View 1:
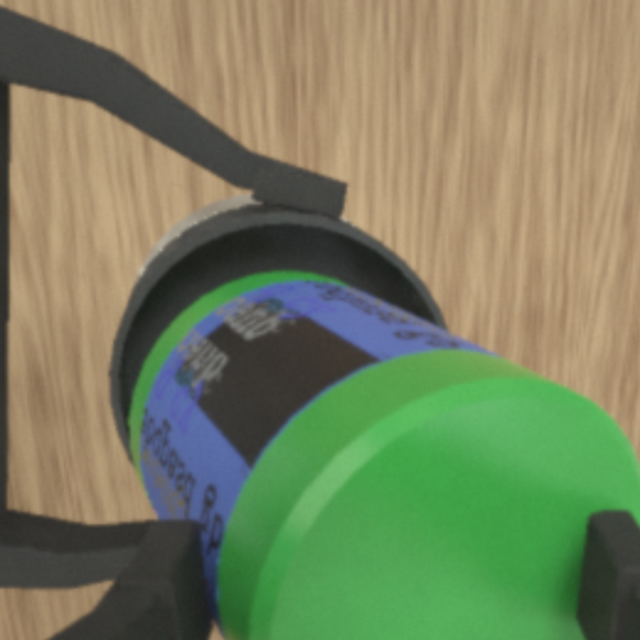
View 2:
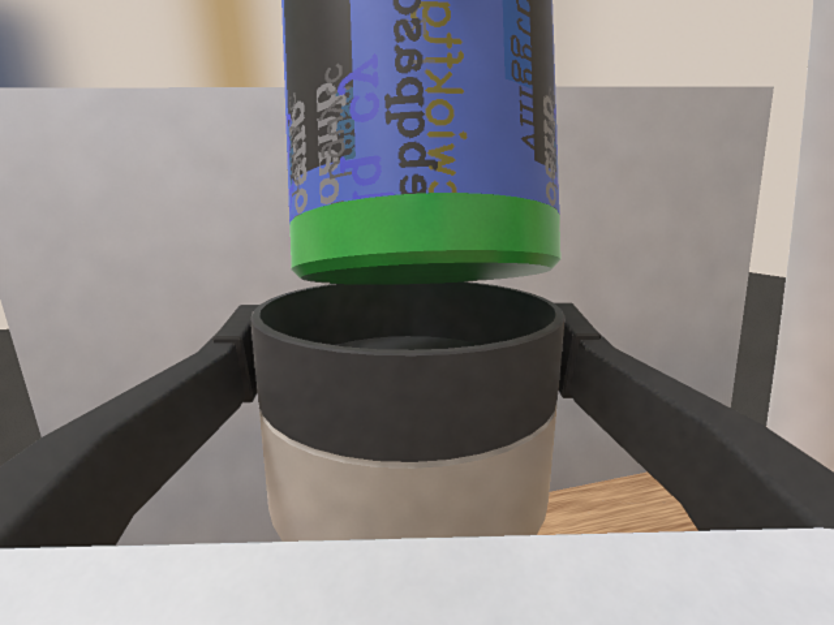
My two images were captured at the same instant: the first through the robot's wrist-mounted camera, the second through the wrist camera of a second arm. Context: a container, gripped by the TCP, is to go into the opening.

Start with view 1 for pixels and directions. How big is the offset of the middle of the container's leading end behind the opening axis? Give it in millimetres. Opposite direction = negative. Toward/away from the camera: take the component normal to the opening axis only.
2.8

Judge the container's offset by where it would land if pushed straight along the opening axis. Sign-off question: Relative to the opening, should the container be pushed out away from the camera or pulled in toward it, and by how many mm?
In toward the camera, 2.8 mm

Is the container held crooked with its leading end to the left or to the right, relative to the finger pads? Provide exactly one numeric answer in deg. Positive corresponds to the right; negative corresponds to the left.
-25

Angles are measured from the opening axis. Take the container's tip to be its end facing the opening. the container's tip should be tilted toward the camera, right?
no

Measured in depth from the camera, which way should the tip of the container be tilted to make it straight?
Away from the camera
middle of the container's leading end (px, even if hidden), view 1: (283, 424)
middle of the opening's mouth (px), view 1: (292, 397)
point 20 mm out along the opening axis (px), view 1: (302, 426)
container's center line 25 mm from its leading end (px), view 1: (326, 465)
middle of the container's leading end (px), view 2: (425, 276)
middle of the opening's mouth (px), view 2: (408, 303)
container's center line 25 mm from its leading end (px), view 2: (421, 176)
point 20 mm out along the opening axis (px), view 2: (408, 225)
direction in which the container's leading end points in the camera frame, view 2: [0.03, 1.00, 0.01]
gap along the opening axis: 7.5 mm
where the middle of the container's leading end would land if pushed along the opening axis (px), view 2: (425, 305)
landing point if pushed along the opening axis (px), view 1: (279, 413)

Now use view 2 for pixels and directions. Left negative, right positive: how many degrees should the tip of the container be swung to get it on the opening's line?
-2°

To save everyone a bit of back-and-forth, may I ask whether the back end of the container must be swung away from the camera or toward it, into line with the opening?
Toward

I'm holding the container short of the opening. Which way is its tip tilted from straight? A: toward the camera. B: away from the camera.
A
